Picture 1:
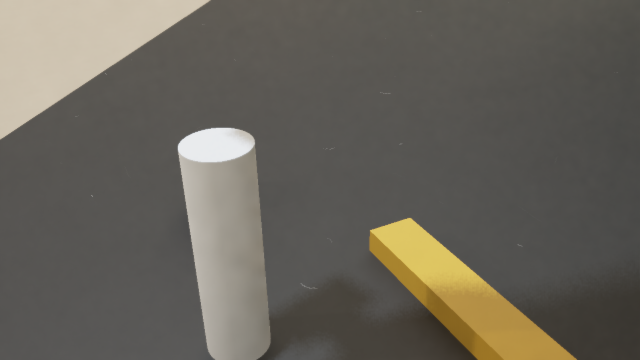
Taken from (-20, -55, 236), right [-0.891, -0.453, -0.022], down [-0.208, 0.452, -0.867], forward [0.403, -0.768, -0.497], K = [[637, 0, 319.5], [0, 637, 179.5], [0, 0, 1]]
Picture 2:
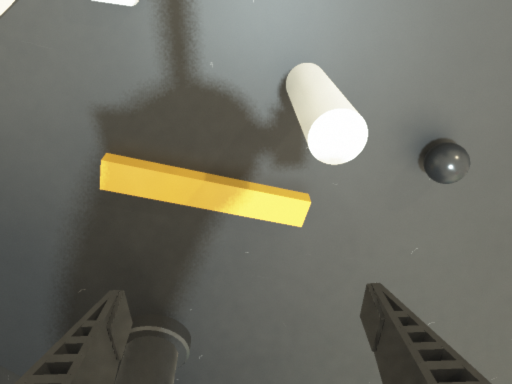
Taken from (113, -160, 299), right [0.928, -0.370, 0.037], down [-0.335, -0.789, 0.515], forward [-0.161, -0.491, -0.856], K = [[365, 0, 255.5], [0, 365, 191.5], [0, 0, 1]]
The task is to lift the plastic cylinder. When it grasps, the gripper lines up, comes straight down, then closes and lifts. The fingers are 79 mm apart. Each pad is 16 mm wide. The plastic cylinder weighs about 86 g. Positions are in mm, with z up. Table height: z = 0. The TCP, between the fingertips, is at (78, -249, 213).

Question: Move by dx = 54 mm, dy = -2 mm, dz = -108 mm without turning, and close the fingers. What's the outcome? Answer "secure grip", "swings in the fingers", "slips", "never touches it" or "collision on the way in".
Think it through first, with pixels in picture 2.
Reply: Open fingertips: (263, 133) and (400, 131)
Their height above the table: 105 mm
Way in: clear.
The fingers overlap it by 9 mm from their tips.
Width at the pads: 32 mm
Once gripped, the pads press on it head-on.
Weight: about 86 g
Center of mass: (318, 105), 1 mm horizontally from the middle of where it's gripped
The pads can hold that.
Answer: secure grip

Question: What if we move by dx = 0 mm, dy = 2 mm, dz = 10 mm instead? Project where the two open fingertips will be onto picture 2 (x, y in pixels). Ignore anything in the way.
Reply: (117, 329) and (370, 321)

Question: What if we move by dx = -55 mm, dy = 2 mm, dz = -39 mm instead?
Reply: (41, 270) and (218, 266)
